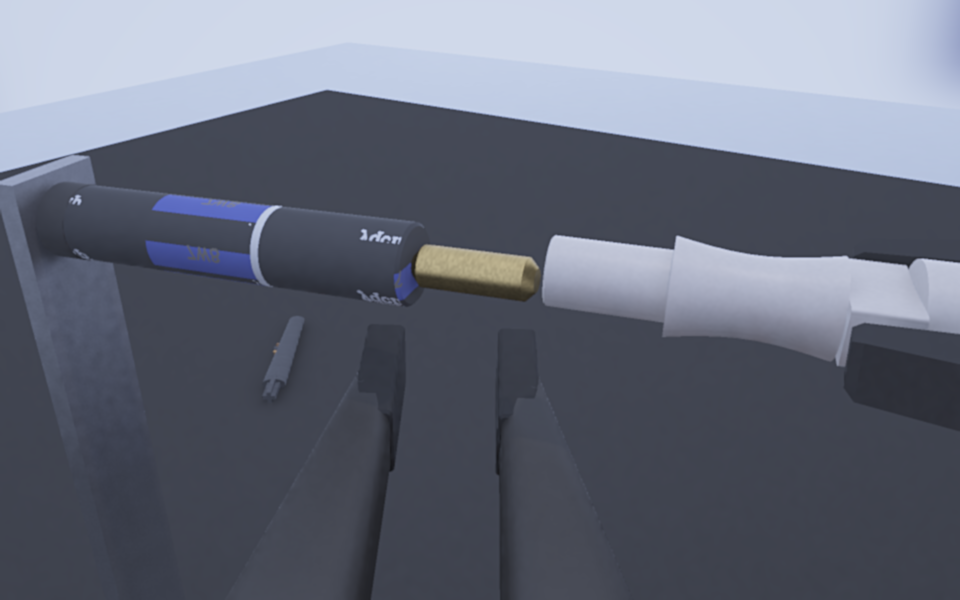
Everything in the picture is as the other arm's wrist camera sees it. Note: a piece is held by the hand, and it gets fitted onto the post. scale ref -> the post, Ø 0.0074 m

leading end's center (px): (549, 270)
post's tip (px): (537, 280)
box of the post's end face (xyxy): [533, 268, 540, 293]
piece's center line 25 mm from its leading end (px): (707, 291)
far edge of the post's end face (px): (540, 281)
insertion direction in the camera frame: [-0.94, -0.14, 0.33]
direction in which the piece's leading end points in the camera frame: [-0.96, -0.14, 0.22]
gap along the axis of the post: 2.0 mm
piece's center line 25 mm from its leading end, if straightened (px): (707, 290)
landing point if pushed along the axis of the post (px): (537, 268)
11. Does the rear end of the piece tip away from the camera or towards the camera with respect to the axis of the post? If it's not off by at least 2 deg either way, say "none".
away
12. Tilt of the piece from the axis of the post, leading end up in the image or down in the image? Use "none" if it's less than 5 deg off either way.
none
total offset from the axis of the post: 2.1 mm
